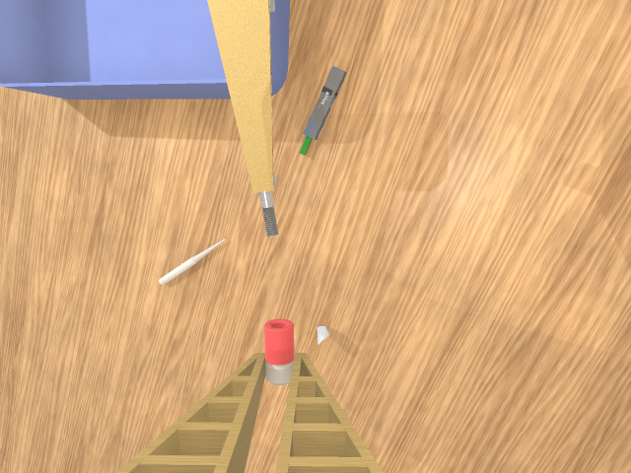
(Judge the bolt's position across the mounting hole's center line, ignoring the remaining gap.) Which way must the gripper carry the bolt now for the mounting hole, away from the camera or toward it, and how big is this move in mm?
Toward the camera, 2.5 mm.
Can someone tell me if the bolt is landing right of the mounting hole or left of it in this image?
It's landing left of it.
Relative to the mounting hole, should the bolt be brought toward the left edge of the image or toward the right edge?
It should be brought toward the right edge.
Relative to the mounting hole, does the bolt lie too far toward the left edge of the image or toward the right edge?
It lies too far toward the left edge.
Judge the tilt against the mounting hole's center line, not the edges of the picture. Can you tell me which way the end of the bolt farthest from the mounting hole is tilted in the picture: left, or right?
Left
